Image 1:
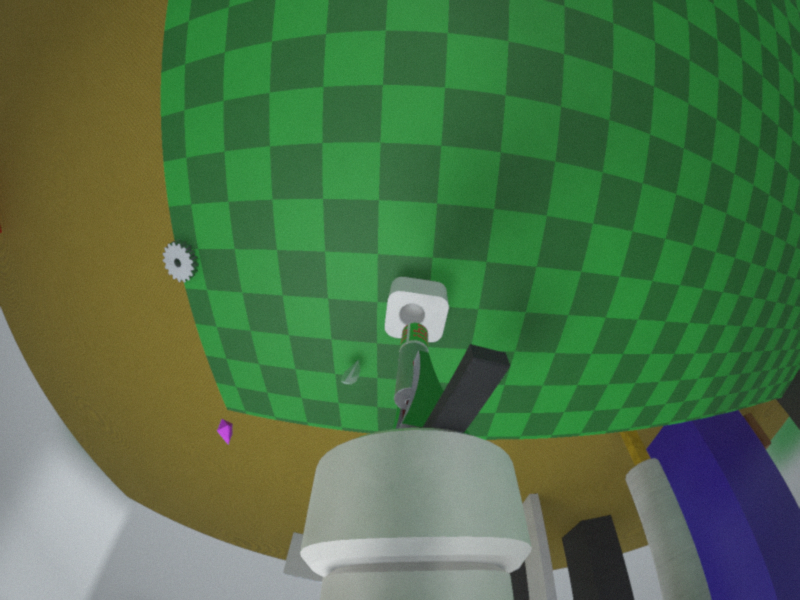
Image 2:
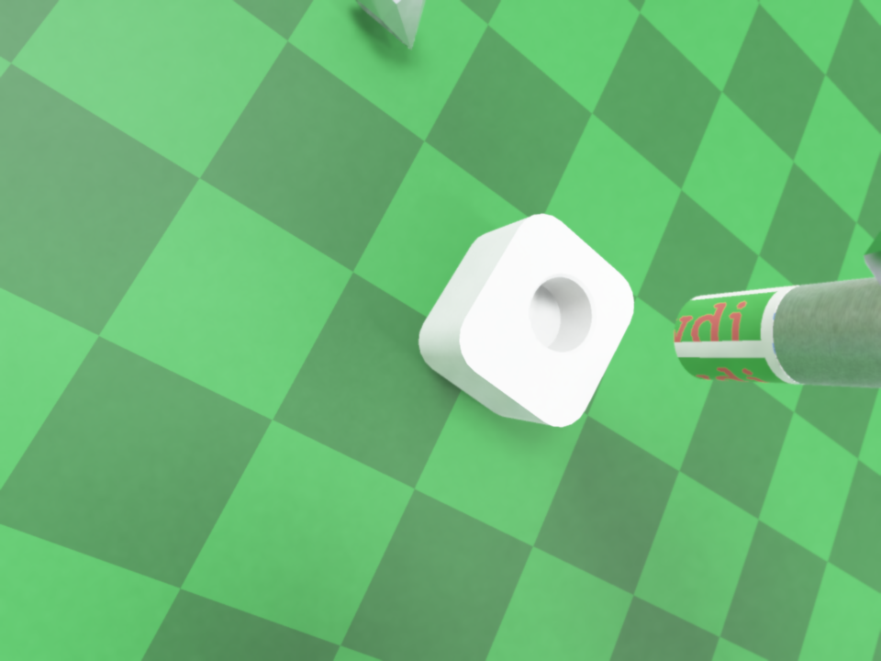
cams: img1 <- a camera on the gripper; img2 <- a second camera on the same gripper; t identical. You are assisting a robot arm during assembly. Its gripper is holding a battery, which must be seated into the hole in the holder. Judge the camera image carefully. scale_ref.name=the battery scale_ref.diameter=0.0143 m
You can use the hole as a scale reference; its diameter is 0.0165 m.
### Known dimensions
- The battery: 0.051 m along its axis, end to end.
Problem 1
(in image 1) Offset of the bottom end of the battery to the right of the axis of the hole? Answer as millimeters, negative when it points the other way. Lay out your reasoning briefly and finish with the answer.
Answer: Tip at (415, 333), hole at (412, 315)
Gap along the axis ≈ 32.0 mm
Pushed straight in, it lands at (416, 304)
Its miss has a component of 3.7 px to the right
Scale that way ≈ 1.58 px/mm
Offset = 3.7 / 1.58 = 2.3 mm
Final answer: 2.3

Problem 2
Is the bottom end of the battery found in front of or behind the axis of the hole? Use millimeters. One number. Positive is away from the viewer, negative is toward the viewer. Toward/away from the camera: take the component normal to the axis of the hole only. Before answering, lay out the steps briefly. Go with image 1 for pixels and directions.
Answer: Image 1: tip at (415, 333), hole at (412, 315)
Image 2: tip at (703, 337), hole at (563, 314)
Let g be the gap along the axis, d the offset away from image 1's camera, and s the offset to the right in image 1
s ≈ 2.3 mm
In image 1 it looks 9.7 mm out along the axis: 0.52 g + 0.86 d - 0.01 s = 9.7
In image 2 it looks 23.0 mm out along the axis: 0.59 g - 0.67 d - 0.45 s = 23.0
Solving: g = 31.8 mm, d = -7.9 mm
Final answer: -7.9

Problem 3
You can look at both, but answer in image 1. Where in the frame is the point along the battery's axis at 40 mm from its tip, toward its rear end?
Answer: (412, 384)

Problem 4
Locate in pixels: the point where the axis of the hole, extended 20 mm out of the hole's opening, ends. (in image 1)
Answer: (410, 332)

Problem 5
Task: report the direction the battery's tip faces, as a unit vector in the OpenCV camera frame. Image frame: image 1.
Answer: [0.06, -0.48, 0.88]

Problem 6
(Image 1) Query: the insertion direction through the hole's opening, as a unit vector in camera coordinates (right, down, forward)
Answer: [0.06, -0.48, 0.88]

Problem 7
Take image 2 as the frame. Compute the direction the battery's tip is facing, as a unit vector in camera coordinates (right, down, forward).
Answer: [-0.41, 0.03, 0.91]

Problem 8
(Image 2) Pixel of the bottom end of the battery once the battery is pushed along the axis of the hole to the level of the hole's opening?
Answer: (586, 341)

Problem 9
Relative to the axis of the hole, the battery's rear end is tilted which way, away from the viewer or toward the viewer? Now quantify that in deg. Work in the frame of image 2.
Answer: 0 deg
